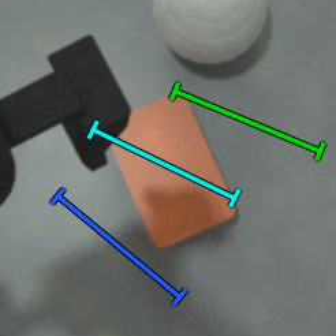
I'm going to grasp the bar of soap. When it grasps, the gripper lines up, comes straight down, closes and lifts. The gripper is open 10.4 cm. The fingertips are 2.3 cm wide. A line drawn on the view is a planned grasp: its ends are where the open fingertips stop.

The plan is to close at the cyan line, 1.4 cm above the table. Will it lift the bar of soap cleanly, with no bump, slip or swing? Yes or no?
No
